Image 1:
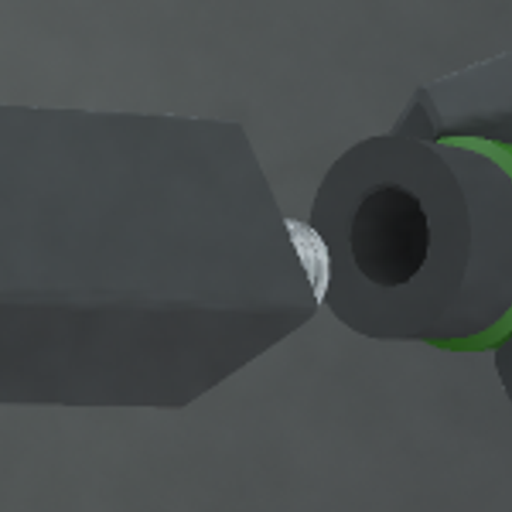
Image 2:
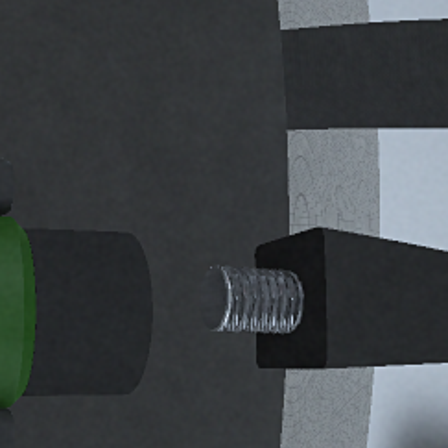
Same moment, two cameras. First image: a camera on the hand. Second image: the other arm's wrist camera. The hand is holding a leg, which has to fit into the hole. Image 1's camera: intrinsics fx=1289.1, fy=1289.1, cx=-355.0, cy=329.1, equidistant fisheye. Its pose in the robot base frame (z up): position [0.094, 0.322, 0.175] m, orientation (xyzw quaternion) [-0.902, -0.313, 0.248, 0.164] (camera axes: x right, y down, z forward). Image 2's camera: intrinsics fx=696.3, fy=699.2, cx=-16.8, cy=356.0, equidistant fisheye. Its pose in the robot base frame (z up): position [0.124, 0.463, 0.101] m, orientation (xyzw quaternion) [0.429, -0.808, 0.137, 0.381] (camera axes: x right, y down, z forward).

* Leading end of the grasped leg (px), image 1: (294,270)
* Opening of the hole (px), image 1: (386,237)
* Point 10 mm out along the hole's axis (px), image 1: (334,232)
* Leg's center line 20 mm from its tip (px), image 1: (158,264)
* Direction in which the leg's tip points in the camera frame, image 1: [0.92, 0.00, 0.38]
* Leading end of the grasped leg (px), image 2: (212,298)
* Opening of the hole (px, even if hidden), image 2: (124,313)
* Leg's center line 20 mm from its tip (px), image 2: (321,303)
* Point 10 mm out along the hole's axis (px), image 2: (190,314)
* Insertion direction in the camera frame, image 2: [-0.99, 0.00, -0.12]
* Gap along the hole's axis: 15.0 mm
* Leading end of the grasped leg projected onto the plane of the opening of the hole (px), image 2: (116,295)
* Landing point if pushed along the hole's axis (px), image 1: (375,274)
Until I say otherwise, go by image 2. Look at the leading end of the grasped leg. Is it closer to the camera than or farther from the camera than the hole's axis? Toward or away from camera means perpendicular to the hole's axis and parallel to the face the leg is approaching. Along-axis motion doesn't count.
Farther
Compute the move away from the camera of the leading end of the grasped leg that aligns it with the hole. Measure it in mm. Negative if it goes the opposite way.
-3.4
